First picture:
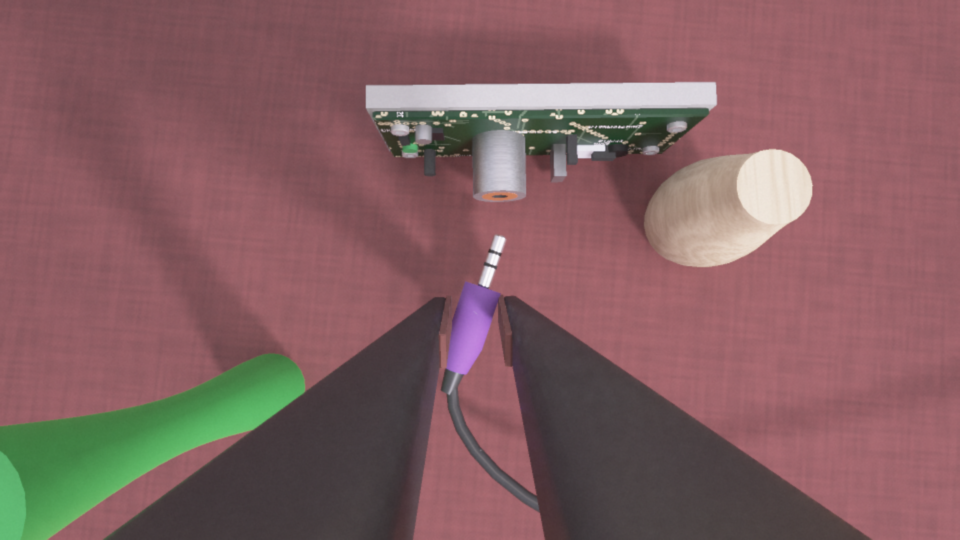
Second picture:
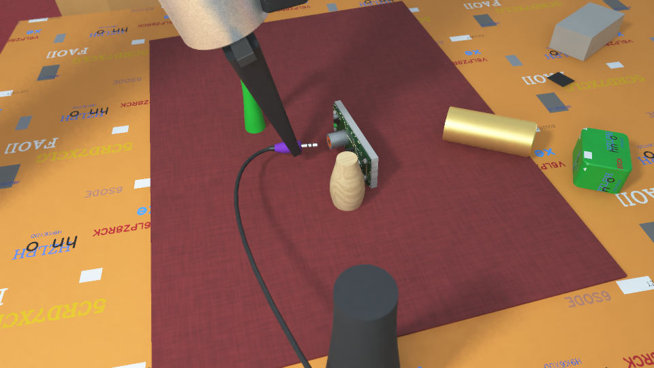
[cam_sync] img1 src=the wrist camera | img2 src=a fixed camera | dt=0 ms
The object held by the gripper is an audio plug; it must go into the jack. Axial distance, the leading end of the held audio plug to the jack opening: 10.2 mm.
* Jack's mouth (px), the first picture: [499, 196]
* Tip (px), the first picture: [500, 235]
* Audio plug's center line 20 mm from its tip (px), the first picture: [475, 309]
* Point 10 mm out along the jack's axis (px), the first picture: [500, 234]
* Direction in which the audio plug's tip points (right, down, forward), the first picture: [0.32, -0.95, 0.02]
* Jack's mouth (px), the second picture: [329, 141]
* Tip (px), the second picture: [317, 145]
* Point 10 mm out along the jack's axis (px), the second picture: [317, 144]
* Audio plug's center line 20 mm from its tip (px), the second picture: [294, 146]
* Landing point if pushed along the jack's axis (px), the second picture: [329, 142]
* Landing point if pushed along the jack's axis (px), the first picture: [499, 196]
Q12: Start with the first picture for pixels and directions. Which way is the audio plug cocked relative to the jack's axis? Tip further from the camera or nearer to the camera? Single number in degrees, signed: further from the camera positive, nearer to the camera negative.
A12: -2
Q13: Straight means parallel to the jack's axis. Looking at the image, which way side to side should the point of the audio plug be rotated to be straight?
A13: Left
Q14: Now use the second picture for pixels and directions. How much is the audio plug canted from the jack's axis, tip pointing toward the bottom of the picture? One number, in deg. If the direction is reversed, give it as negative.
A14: +11
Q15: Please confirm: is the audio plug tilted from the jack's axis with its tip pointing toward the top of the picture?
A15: No
